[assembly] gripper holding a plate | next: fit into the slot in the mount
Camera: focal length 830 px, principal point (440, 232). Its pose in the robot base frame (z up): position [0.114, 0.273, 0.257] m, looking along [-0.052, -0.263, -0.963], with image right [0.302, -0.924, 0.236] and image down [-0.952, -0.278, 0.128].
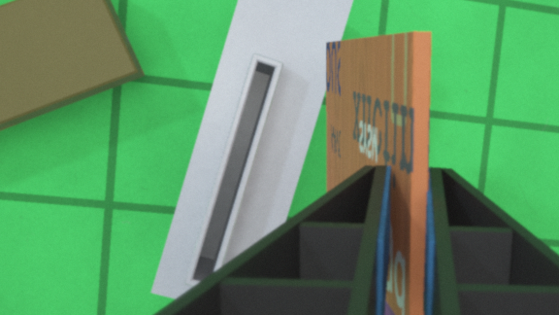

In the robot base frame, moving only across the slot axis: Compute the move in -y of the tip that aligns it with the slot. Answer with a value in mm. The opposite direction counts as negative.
-20.4
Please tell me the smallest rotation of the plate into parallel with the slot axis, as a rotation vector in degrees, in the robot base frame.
[-2, 4, 0]
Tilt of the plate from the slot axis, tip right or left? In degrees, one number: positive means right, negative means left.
-0.6
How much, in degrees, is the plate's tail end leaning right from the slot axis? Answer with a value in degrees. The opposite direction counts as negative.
0.6
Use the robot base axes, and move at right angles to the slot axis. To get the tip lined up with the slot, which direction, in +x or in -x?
-x
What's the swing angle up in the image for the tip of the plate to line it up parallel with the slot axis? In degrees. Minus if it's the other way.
-4.3
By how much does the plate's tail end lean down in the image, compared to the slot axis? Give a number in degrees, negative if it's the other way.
4.3
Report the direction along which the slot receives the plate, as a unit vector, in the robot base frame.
[0.00, 0.00, -1.00]
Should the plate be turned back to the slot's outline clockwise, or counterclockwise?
clockwise
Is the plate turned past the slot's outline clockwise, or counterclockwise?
counterclockwise
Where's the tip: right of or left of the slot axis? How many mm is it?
22.8 mm right
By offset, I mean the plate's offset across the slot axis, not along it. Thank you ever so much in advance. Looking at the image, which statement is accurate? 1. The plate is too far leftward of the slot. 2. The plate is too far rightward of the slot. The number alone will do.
2
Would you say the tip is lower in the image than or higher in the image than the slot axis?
Higher
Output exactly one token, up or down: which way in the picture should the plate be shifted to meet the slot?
down
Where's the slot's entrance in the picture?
(233, 173)
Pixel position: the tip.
(331, 157)
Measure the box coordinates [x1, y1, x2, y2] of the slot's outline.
[192, 61, 275, 284]
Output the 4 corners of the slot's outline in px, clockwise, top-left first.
(257, 61), (275, 67), (209, 284), (192, 279)
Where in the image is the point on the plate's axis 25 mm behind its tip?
(345, 171)
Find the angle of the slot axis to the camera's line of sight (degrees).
3.4
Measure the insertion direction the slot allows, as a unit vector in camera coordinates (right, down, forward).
[-0.24, -0.13, 0.96]
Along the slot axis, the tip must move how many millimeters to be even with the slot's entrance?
Can't tell exactly from nearly end-on: roughly 0 to 19 mm. A look from the side would settle it.
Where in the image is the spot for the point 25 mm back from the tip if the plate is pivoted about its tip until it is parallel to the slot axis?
(344, 162)
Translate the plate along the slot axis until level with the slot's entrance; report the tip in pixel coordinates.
(327, 155)
